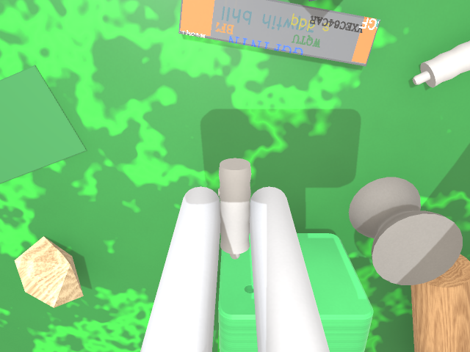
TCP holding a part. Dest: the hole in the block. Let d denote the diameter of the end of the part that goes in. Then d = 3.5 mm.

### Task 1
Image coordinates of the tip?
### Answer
(235, 256)
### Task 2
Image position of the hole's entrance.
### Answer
(250, 289)
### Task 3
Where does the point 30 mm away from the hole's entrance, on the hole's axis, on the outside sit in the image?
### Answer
(251, 216)
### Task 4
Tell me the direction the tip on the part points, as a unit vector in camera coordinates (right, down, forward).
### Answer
[0.00, 0.90, 0.43]
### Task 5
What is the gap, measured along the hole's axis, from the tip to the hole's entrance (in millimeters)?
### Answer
12 mm
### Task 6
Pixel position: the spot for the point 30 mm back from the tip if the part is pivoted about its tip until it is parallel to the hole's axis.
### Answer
(235, 178)
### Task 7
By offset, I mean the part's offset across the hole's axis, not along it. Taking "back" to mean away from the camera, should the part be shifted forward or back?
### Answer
forward
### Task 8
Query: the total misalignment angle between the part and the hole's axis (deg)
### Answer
0.0 degrees
